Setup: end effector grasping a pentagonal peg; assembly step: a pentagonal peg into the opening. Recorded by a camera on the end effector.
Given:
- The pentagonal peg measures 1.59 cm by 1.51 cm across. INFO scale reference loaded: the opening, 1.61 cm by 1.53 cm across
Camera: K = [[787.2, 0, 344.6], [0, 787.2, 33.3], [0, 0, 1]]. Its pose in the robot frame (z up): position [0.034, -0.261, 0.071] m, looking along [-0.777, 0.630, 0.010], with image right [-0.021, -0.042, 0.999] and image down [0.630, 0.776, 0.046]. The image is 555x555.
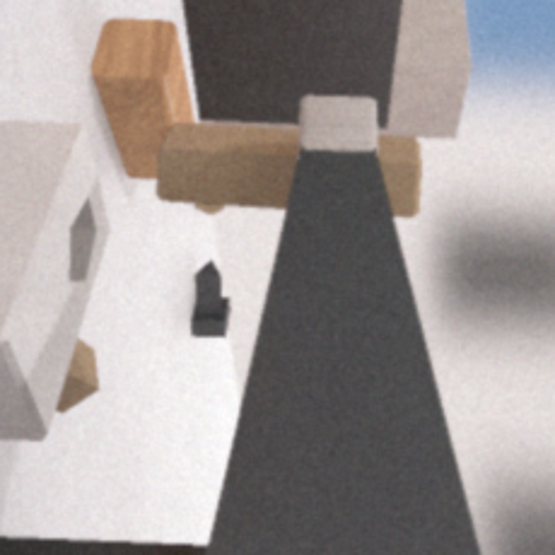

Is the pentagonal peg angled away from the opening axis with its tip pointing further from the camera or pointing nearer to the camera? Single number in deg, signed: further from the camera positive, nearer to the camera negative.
+2

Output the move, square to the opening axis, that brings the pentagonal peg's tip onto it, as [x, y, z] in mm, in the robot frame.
[13.3, 6.9, 0.0]

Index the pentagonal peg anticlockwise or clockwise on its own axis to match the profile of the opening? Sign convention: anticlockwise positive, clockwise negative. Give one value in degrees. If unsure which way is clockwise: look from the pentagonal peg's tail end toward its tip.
-1

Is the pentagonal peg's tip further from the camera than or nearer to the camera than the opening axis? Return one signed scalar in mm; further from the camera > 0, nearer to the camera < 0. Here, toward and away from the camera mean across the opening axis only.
+2.8

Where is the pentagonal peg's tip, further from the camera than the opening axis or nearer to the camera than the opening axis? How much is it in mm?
Further, 2.8 mm

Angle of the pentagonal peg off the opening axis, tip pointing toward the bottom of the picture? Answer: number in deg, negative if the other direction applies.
-1

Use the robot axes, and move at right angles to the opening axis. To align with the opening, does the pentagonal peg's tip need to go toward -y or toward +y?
+y

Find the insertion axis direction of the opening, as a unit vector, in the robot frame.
[0.00, 0.00, -1.00]

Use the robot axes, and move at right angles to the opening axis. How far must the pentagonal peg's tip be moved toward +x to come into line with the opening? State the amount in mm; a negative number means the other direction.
+13.3

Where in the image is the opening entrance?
[82, 242]

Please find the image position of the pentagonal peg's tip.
[164, 165]

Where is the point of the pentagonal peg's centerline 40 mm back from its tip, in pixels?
[374, 178]

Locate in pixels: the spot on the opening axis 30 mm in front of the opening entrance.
[246, 249]

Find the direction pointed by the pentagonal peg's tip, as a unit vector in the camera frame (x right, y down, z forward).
[-1.00, -0.06, 0.03]

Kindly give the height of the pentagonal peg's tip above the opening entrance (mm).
13.1 mm

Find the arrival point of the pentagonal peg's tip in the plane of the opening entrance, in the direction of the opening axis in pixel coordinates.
[96, 162]

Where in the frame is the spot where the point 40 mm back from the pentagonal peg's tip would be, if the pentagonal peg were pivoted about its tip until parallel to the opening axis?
[374, 174]

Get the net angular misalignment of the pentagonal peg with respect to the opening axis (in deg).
2°
